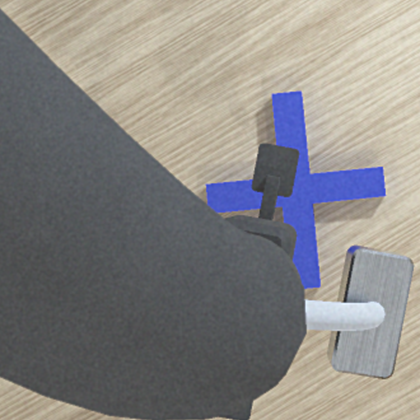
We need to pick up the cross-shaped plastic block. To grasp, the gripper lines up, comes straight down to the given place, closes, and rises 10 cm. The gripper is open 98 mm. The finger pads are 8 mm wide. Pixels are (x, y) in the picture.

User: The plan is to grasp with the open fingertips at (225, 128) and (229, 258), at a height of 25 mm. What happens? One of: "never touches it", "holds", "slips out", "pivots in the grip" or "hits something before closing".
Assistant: never touches it
